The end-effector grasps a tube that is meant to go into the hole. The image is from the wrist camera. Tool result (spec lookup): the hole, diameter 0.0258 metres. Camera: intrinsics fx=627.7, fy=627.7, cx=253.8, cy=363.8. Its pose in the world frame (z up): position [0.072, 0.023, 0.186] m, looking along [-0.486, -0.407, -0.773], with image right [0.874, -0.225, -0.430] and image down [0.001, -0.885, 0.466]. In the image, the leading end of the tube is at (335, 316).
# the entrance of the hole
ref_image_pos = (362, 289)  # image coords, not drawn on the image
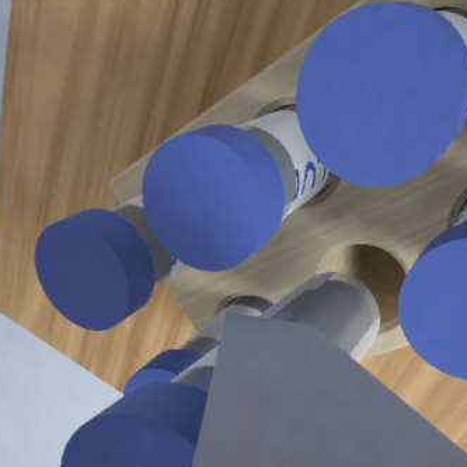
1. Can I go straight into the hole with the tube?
No. Swing the tube's tail end 8° toward the bottom of the picture, pivoting on its tip. Move the tube 1 mm to the right. Then push it straight in.

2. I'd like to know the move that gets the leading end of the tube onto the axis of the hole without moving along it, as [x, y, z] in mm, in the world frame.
[1.2, -0.6, 0.0]

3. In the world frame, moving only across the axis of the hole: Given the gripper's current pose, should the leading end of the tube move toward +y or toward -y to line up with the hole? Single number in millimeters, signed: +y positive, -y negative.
-1

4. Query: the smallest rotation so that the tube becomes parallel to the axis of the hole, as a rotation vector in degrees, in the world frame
[7, -4, 0]

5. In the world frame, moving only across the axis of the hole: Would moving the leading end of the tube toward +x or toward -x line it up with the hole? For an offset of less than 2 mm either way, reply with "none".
none

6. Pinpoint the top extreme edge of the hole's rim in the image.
(366, 246)

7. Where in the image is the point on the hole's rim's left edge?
(320, 281)

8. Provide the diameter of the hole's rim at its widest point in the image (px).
89 px

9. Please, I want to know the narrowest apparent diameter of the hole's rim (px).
80 px

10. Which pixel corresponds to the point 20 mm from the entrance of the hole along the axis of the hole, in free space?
(340, 317)

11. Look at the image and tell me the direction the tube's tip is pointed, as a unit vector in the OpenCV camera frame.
[0.40, -0.35, 0.85]

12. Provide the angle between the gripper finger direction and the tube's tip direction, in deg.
23°

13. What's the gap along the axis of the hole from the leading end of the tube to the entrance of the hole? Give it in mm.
21 mm

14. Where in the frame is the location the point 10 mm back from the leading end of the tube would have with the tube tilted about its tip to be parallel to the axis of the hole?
(322, 332)

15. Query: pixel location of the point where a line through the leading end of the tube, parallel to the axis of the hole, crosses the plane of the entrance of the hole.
(358, 287)

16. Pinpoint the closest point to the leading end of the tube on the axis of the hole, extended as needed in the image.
(339, 317)
